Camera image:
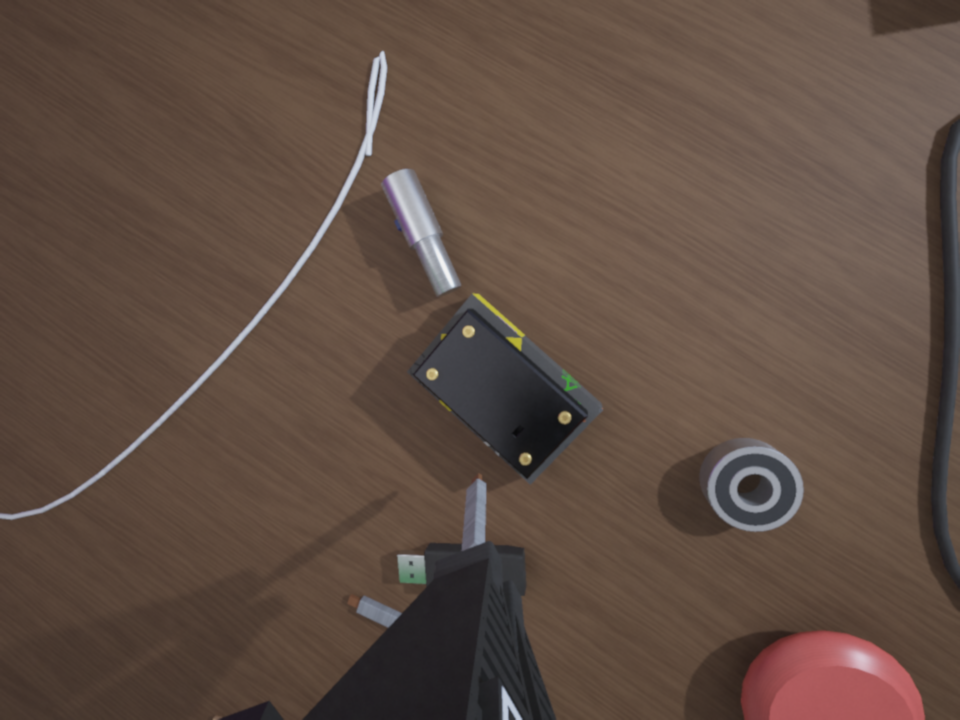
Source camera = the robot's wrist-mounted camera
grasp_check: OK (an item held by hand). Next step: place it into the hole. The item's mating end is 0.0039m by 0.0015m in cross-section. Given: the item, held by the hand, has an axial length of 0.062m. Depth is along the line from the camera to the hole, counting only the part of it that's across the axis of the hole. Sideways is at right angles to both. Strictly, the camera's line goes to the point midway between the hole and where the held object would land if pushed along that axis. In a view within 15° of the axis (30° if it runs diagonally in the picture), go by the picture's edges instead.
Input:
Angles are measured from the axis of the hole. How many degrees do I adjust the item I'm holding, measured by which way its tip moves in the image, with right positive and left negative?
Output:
15.3°
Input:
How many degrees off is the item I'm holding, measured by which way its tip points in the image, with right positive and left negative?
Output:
-15.3°
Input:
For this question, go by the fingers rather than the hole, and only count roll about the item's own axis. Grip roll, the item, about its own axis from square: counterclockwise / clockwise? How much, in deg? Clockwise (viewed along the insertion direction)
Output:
26.7° counterclockwise
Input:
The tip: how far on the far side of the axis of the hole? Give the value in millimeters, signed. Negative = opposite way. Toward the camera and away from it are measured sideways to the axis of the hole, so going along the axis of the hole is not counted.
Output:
20.5
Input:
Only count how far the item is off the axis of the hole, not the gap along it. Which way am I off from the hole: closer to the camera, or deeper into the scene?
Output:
Deeper into the scene.
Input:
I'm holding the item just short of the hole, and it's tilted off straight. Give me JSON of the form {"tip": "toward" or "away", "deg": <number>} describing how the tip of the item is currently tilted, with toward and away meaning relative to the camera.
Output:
{"tip": "toward", "deg": 10.9}
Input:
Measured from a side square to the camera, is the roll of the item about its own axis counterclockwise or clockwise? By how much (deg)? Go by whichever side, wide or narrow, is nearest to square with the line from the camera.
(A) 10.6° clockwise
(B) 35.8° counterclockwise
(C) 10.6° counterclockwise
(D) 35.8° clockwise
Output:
D
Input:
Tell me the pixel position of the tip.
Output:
(476, 477)
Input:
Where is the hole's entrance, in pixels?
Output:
(517, 431)
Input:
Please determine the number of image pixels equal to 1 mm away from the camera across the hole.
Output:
2.8
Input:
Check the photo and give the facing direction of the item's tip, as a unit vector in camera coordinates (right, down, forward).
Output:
[0.02, -0.39, 0.92]
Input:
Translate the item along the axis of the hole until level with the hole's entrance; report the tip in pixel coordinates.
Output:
(478, 474)
